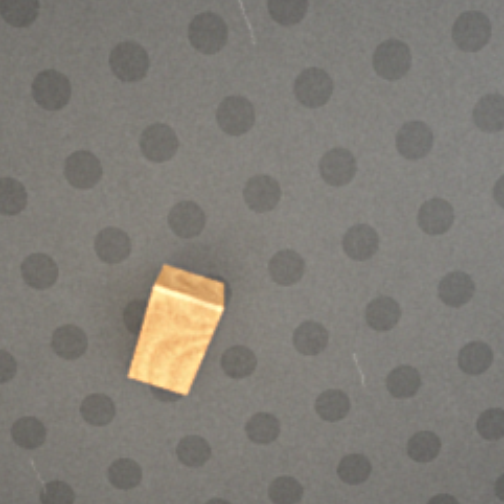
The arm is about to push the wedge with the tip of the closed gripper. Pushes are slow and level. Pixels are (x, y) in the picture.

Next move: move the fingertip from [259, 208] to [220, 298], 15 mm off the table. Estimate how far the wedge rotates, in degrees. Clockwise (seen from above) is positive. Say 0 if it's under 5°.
7

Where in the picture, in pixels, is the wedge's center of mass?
[178, 322]

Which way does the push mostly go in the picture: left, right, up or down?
down
